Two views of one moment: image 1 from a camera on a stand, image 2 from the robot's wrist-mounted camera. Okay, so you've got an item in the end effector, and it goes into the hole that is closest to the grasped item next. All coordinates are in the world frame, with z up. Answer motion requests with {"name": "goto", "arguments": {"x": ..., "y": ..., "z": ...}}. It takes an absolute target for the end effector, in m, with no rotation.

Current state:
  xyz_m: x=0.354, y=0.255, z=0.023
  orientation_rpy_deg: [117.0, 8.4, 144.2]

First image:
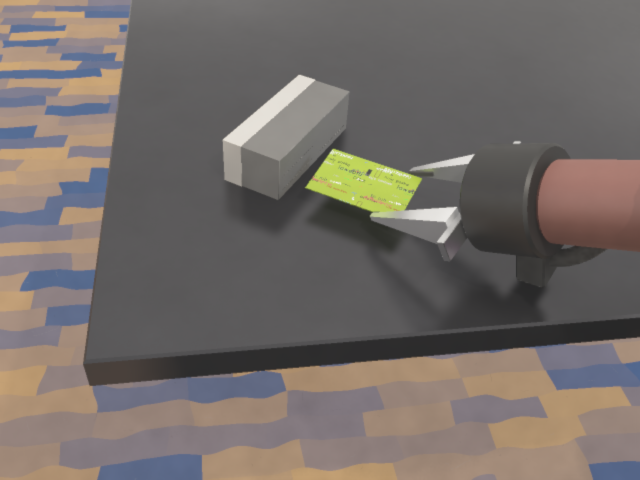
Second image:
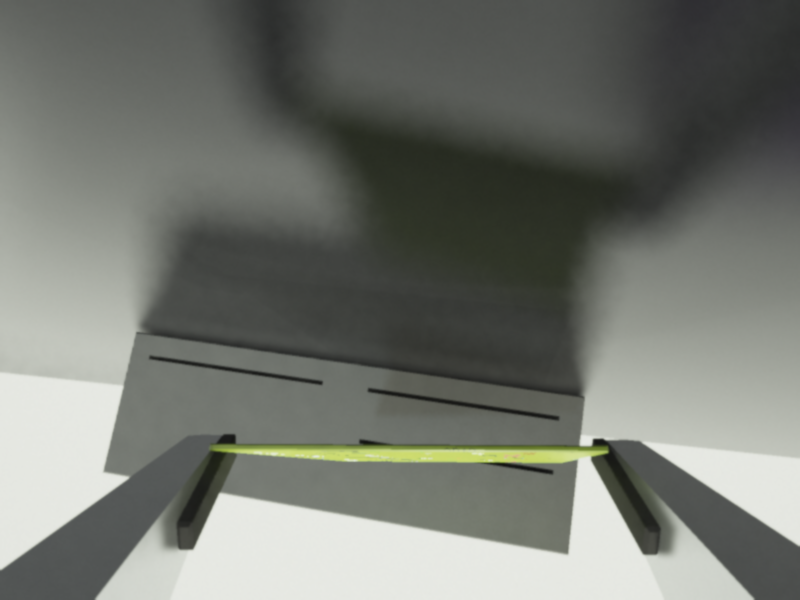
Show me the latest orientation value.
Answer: [117.0, 8.4, 144.2]
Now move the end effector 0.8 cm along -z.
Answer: {"name": "goto", "arguments": {"x": 0.354, "y": 0.255, "z": 0.015}}
